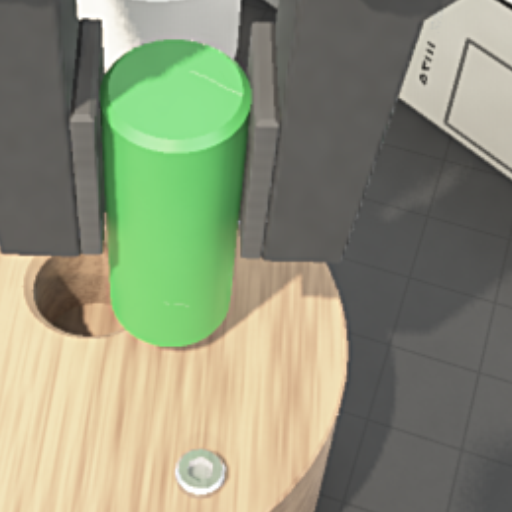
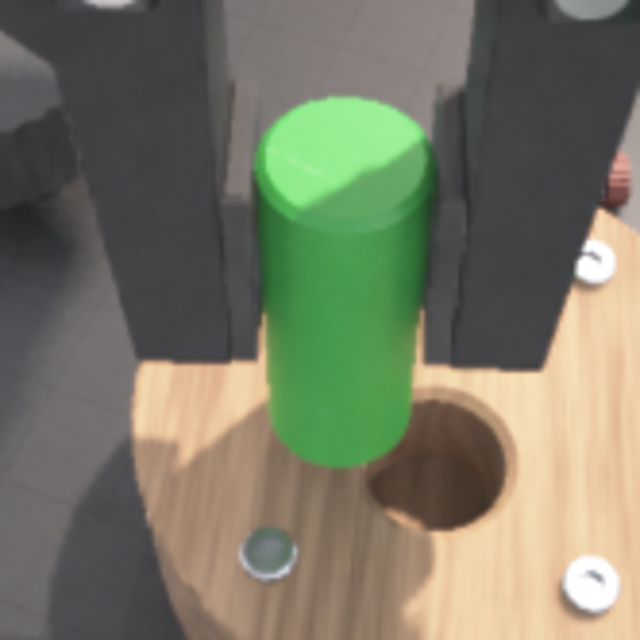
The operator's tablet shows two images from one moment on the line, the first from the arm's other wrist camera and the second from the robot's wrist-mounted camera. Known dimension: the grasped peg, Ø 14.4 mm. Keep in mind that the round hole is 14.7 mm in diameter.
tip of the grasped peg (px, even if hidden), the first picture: [170, 298]
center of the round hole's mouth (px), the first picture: [91, 282]
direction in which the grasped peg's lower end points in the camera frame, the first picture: [-0.02, 0.60, 0.80]
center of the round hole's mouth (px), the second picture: [435, 459]
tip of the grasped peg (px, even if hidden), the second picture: [339, 409]
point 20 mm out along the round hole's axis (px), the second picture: [452, 362]
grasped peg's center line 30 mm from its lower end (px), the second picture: [344, 218]
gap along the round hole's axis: 2.7 mm
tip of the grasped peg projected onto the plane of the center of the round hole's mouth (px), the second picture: [339, 420]
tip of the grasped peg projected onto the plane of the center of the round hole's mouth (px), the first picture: [170, 310]
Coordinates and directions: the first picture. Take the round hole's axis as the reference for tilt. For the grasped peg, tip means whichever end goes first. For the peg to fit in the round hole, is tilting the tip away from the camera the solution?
No
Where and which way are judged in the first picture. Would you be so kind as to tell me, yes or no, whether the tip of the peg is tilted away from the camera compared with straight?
Yes
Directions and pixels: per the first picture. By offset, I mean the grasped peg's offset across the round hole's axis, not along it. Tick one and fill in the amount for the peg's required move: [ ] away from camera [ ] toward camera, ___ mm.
Away from camera, 4.7 mm
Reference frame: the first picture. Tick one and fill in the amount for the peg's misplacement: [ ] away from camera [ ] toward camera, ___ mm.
Toward camera, 4.7 mm
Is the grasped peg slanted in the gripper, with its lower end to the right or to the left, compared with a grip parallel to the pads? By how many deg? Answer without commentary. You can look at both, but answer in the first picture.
0.0°
